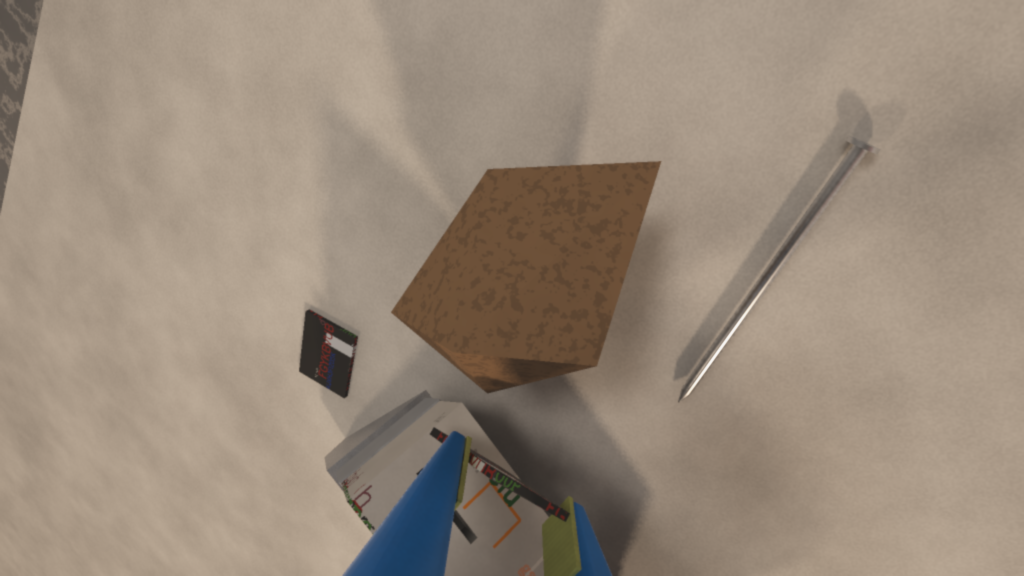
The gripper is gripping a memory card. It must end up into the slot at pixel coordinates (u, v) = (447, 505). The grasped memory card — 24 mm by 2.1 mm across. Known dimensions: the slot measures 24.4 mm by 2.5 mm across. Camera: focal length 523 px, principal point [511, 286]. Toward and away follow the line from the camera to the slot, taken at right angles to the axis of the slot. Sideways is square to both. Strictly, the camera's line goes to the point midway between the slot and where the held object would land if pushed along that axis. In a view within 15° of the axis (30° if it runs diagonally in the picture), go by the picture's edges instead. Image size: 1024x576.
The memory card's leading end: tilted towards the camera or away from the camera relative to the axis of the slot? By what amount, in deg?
towards, 17°
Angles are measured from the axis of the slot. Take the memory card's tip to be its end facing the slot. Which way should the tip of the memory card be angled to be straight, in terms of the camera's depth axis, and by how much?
Away from the camera, 17°
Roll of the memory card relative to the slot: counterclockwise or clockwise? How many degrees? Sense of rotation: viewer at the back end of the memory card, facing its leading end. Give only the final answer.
counterclockwise, 21°
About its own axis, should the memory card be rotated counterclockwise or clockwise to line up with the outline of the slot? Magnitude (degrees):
clockwise, 21°
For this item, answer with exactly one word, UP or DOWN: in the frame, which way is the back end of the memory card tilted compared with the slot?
DOWN
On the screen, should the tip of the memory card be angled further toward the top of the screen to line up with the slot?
No
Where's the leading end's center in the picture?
[465, 450]
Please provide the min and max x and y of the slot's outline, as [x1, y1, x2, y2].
[416, 467, 477, 544]
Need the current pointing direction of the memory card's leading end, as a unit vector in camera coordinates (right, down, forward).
[-0.53, -0.05, 0.85]
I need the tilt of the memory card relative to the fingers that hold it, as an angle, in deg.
37°
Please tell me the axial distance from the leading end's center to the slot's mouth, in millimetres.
5.9 mm
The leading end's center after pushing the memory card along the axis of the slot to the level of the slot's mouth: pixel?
[459, 448]
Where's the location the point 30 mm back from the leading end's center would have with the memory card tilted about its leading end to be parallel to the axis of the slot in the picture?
[502, 465]
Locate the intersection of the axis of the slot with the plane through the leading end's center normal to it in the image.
[452, 510]
